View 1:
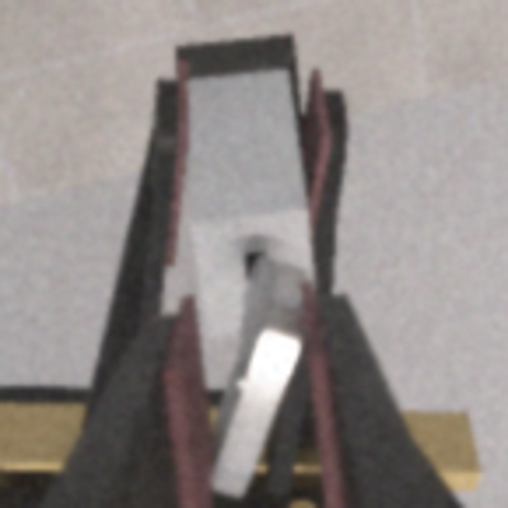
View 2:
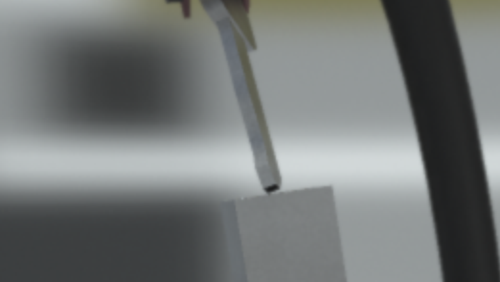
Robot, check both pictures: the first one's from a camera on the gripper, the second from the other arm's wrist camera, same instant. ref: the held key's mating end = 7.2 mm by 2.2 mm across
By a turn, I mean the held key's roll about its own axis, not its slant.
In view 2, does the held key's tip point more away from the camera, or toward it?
Toward
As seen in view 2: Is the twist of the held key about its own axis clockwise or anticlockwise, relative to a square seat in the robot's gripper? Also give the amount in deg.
26° anticlockwise
